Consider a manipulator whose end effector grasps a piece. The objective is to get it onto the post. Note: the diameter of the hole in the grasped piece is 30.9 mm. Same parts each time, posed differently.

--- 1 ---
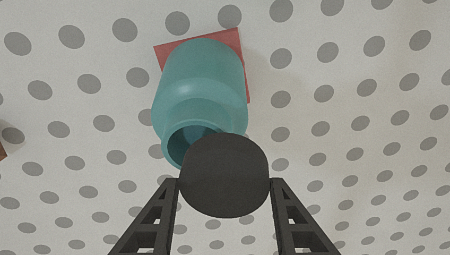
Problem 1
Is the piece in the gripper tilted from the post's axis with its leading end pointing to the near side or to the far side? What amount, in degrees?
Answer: 4.5 deg to the far side
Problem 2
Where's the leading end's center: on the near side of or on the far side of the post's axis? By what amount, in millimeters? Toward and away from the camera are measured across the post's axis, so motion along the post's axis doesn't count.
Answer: 5.2 mm to the far side
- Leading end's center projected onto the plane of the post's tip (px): [225, 159]

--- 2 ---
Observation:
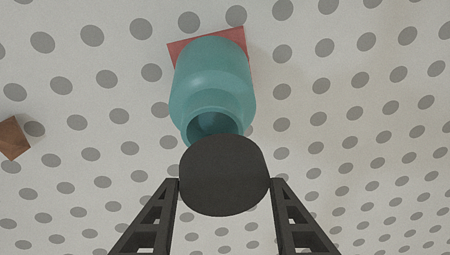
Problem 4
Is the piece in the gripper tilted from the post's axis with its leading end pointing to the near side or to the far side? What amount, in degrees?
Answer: 0.6 deg to the far side
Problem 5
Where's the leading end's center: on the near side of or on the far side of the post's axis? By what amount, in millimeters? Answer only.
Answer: 0.0 mm
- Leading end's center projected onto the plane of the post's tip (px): [220, 133]

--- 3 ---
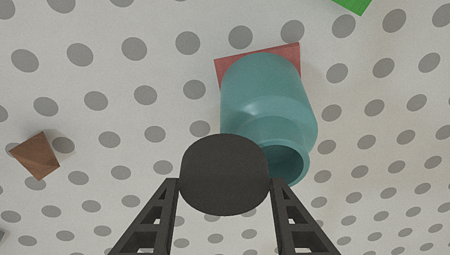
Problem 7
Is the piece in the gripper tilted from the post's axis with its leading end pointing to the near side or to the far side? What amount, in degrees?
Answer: 0.0 deg
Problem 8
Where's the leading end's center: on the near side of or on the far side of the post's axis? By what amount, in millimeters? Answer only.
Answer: 2.8 mm to the near side
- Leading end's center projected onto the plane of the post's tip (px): [224, 166]

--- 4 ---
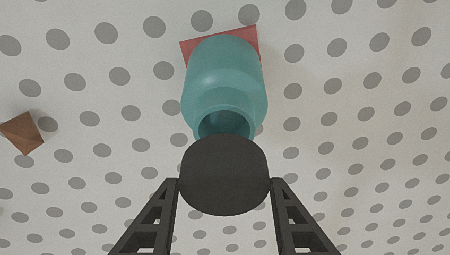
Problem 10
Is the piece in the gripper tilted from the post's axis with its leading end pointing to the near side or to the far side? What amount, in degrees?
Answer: 0.0 deg
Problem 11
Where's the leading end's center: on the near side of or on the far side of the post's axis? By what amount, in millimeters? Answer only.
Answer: 0.0 mm
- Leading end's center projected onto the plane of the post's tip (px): [224, 131]

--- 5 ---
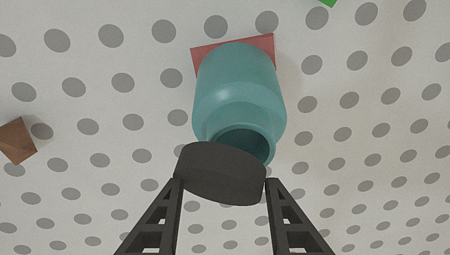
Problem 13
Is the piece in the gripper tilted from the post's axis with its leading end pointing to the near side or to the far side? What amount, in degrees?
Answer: 23.2 deg to the near side
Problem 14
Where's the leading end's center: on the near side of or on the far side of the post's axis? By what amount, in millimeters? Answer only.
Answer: 1.2 mm to the near side
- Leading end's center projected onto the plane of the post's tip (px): [223, 149]

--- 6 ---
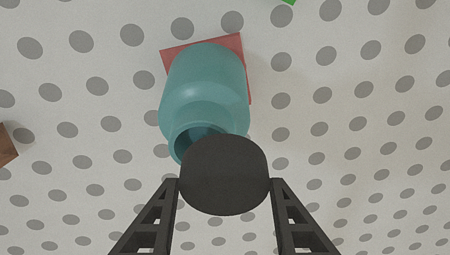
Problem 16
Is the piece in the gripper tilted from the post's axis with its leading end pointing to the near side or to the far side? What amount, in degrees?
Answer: 0.0 deg
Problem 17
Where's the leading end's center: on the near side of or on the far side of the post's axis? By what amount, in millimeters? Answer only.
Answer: 0.6 mm to the near side
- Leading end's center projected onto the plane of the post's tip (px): [224, 148]
